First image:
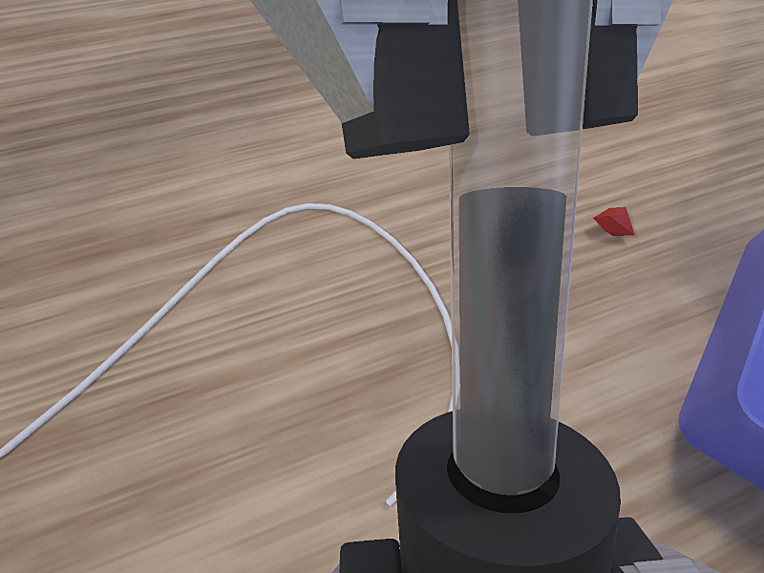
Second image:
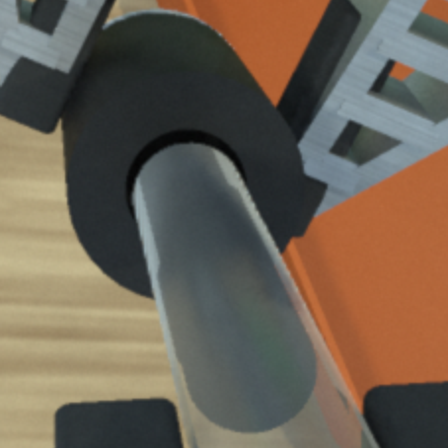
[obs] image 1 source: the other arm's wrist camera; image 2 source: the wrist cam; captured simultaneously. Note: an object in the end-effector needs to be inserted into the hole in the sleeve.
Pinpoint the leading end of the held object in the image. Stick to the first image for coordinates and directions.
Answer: (502, 461)
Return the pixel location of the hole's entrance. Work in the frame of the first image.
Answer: (502, 469)
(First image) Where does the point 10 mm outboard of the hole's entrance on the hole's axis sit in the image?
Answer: (504, 394)
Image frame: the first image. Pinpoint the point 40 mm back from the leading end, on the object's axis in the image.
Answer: (515, 70)
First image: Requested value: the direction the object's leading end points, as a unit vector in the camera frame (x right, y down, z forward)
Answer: [0.06, 0.93, 0.36]
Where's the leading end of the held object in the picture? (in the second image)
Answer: (187, 193)
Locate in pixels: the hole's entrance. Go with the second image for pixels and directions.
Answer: (186, 188)
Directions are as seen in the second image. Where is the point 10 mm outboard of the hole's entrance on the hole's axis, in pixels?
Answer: (202, 234)
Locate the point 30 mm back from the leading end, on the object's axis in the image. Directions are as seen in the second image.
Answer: (252, 373)
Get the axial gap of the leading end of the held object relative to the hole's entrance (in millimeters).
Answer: 1.1 mm
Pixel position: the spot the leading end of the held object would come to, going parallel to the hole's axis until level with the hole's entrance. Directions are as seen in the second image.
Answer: (185, 188)
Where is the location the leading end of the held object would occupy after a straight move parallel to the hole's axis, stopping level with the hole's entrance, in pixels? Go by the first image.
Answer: (502, 469)
